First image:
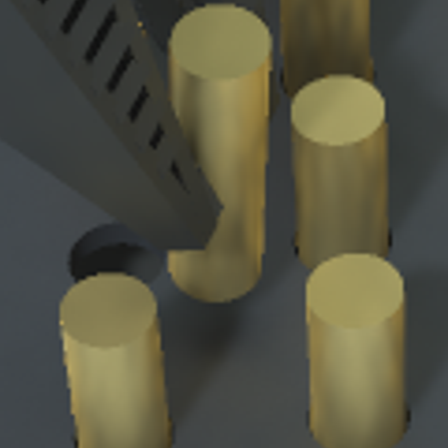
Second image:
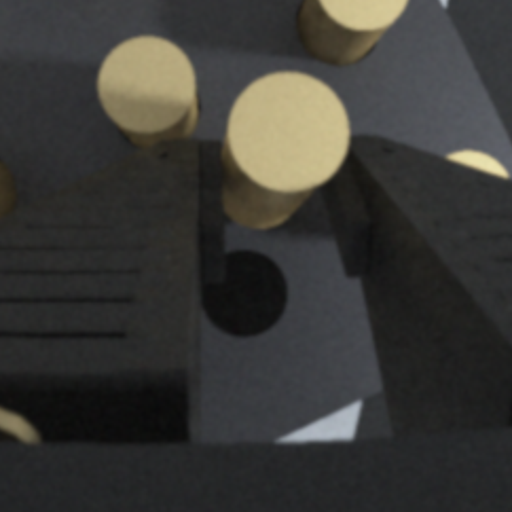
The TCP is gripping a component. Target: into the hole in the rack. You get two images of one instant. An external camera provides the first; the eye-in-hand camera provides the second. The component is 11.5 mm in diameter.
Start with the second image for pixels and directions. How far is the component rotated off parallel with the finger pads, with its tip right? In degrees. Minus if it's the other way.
-2

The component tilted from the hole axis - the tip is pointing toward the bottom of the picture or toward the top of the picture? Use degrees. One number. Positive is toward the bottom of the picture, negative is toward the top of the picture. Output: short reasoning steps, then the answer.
Tip at (258, 186)
30 mm back along its center line: (279, 149)
If it were straight, that would be at (273, 173)
The difference has a component of 24.3 px toward the top of the picture
At about 9.55 px/mm, that's 24.3 / 9.55 = 2.5 mm
Its back end leans asin(2.5 / 30) = 5° that way, so its tip points toward the bottom of the picture
Answer: 5

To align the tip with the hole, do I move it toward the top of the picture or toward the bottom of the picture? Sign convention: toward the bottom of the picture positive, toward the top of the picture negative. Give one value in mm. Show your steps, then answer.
Tip at (258, 186), hole at (243, 293)
Gap along the axis ≈ 6.2 mm
Pushed straight in, it lands at (256, 188)
Its miss has a component of 105.6 px toward the top of the picture
Scale that way ≈ 7.11 px/mm
Offset = 105.6 / 7.11 = 14.9 mm
Answer: 14.9

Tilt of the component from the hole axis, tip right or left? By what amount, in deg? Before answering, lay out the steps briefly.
Tip at (258, 186)
30 mm back along its center line: (279, 149)
If it were straight, that would be at (273, 173)
The difference has a component of 5.8 px right
At about 9.55 px/mm, that's 5.8 / 9.55 = 0.6 mm
Its back end leans asin(0.6 / 30) = 1° that way, so its tip points left
Answer: 1° left

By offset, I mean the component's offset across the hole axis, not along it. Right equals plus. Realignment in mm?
-1.8 mm

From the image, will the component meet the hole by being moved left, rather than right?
Yes
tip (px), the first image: (215, 265)
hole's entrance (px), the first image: (116, 259)
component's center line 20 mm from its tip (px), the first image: (218, 160)
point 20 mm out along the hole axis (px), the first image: (103, 150)
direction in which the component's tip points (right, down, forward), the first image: [0.03, 0.51, 0.86]
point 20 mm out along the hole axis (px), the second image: (249, 304)
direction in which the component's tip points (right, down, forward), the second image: [-0.01, 0.22, 0.98]
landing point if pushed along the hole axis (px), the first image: (218, 298)
